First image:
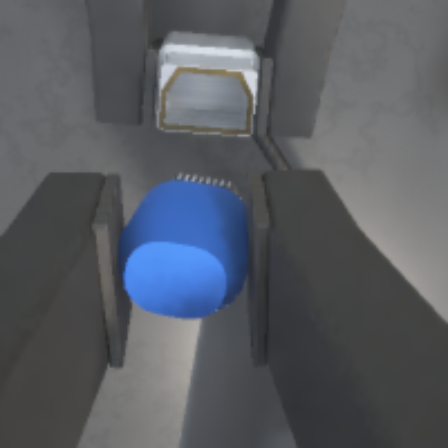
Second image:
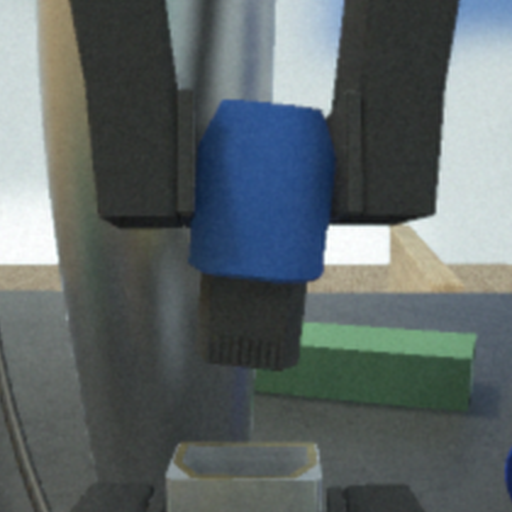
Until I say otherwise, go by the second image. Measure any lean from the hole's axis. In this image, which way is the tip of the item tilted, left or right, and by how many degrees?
Left, 5.6 degrees

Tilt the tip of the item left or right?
Right

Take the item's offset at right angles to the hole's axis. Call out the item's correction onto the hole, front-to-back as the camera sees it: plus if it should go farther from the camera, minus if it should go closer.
-16 mm

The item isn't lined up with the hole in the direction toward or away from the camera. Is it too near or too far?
Too far

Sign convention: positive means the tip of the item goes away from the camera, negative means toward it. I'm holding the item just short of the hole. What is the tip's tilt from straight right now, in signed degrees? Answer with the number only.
4.6

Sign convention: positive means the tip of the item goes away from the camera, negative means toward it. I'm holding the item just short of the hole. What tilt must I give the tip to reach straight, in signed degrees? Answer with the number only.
-4.6

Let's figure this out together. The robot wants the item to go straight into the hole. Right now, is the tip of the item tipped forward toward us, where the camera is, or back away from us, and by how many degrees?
Back away from us, 4.6 degrees.
